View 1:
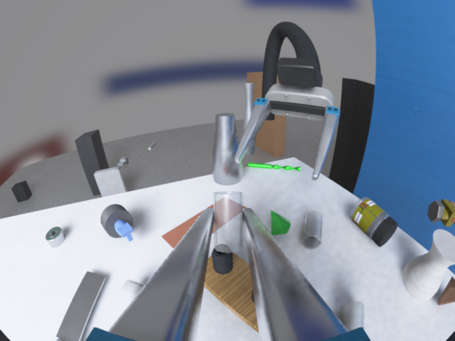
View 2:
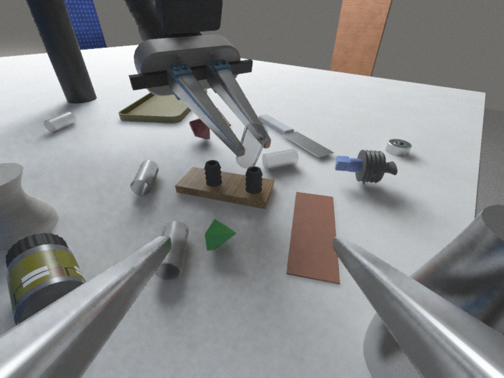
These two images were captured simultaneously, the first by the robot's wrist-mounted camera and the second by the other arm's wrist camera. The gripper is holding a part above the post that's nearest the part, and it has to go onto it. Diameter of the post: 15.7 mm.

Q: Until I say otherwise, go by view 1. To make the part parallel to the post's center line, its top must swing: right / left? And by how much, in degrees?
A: left, 3.1°
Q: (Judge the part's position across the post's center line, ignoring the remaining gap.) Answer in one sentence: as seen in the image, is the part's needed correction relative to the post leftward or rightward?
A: Its needed correction is leftward.
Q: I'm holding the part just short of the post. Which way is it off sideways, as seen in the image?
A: Right.
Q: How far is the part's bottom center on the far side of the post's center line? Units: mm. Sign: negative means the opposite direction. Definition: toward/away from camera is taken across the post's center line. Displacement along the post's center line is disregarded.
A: -5
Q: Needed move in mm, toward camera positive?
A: -5 mm
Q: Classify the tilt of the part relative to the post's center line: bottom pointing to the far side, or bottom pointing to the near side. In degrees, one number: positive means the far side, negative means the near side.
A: -28.1
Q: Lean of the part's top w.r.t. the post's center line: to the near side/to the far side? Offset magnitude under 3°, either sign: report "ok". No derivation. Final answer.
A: far side
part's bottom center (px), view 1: [228, 247]
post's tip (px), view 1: [221, 250]
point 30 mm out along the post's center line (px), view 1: [218, 219]
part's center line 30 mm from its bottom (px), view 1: [228, 203]
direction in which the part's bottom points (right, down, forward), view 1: [0.01, 1.00, -0.01]
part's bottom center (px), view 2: [246, 159]
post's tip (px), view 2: [254, 169]
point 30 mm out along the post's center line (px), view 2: [254, 138]
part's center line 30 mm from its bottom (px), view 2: [254, 137]
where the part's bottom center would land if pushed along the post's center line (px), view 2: [246, 168]
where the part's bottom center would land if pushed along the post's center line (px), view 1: [229, 255]
